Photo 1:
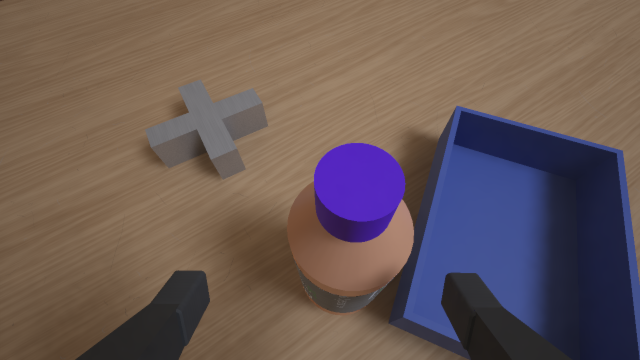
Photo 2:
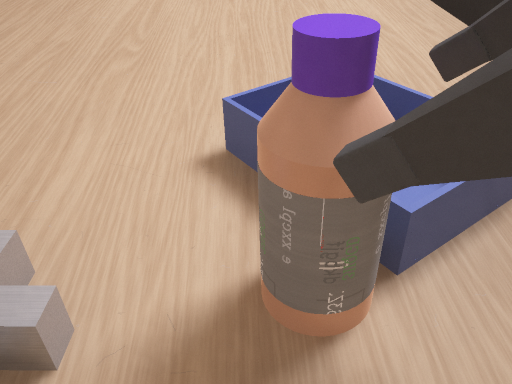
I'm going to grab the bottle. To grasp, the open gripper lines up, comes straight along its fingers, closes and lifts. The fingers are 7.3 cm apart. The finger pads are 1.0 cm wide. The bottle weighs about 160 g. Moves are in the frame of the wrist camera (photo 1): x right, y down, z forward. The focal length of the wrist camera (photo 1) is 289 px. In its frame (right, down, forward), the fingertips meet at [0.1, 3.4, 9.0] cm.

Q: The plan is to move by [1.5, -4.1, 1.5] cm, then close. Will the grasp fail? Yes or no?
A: No

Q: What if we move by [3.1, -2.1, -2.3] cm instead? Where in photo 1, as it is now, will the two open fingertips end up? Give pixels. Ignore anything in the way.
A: [304, 233] and [622, 235]

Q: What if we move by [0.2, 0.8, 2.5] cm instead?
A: [238, 283] and [422, 284]

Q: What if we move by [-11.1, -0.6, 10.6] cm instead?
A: [105, 220] and [211, 221]
